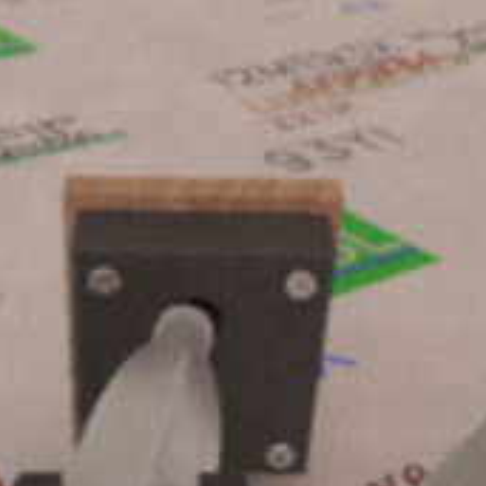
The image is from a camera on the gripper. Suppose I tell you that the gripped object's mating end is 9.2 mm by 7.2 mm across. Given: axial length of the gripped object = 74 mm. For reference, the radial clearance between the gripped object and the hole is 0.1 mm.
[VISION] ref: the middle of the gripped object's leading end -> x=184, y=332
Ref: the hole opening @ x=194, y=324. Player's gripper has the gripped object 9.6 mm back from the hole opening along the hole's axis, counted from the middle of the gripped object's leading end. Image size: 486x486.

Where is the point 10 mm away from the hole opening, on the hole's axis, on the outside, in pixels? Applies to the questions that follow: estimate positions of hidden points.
x=194, y=354
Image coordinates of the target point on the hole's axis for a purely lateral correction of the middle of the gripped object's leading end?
x=194, y=353
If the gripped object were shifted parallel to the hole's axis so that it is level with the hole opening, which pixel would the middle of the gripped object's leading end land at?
x=184, y=303
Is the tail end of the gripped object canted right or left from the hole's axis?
Left
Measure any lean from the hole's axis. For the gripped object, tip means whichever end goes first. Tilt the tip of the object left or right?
Left
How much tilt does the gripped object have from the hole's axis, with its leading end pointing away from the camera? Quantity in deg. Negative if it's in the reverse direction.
9
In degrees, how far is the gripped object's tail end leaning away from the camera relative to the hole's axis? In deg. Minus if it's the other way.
-9
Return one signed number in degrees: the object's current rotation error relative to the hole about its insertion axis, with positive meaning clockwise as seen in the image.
-26
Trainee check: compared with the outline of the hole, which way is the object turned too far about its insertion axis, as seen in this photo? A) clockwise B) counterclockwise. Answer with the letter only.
B
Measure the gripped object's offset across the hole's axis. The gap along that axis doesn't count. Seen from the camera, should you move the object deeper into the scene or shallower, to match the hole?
Deeper
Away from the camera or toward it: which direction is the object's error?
Toward the camera.
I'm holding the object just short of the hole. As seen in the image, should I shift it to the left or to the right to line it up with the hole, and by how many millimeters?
To the right, 2 mm
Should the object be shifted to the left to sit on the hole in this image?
No
